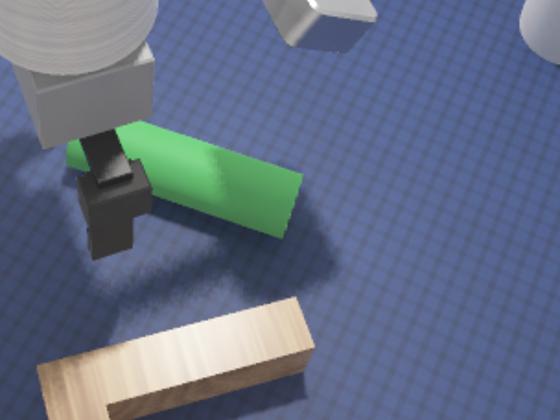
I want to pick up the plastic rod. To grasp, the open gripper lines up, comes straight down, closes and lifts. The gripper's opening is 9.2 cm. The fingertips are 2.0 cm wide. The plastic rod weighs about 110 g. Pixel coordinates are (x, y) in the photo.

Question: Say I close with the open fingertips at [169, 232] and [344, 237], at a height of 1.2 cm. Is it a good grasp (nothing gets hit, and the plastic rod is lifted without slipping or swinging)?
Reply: No
